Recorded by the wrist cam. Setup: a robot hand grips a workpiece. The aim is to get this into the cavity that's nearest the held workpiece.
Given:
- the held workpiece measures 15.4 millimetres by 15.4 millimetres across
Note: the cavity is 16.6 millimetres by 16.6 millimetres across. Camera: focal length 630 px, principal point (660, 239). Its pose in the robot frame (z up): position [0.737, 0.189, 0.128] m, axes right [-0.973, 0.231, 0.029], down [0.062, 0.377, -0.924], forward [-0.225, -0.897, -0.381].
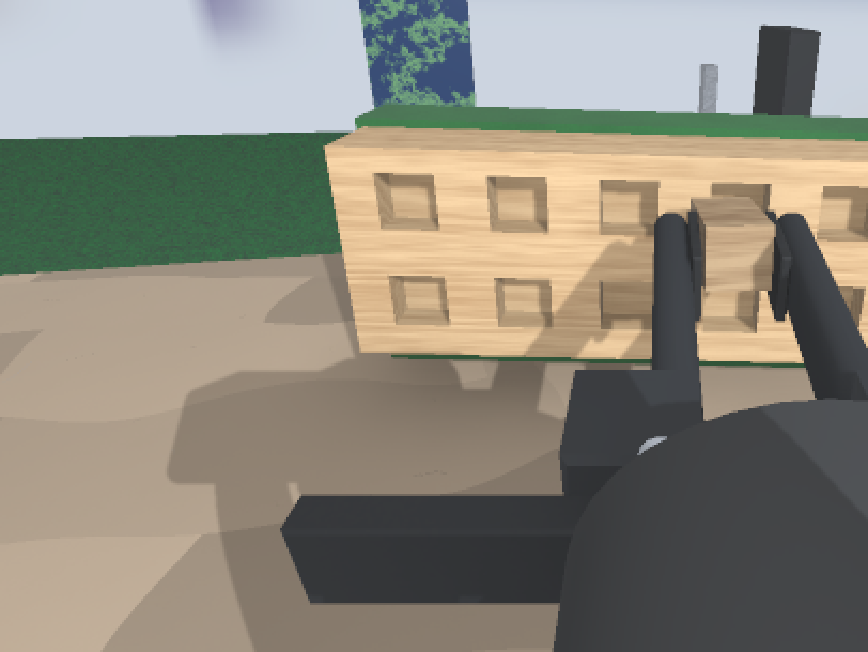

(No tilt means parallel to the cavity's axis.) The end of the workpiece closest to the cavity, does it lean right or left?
It leans left.
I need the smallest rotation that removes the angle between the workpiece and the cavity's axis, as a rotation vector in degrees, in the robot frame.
[-6, 1, -4]
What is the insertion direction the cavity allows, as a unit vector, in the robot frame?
[-0.23, -0.97, 0.00]
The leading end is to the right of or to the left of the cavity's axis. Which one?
Left
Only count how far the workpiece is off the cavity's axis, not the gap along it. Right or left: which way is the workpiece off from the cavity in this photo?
It's off to the left.
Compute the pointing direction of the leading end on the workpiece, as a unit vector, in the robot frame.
[-0.16, -0.98, -0.10]
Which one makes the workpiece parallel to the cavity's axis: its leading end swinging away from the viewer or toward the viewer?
Toward
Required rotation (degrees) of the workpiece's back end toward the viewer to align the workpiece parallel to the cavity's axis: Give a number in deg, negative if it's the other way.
-4.1
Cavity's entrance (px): (739, 211)
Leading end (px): (719, 225)
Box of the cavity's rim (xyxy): [708, 182, 771, 239]
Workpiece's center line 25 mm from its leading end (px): (736, 254)
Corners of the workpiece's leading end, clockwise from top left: (690, 197), (748, 196), (746, 252), (690, 253)
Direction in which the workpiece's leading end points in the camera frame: [-0.07, -0.29, 0.95]
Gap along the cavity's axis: 10.5 mm
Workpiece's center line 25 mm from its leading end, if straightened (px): (728, 264)
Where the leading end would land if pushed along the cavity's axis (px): (715, 212)
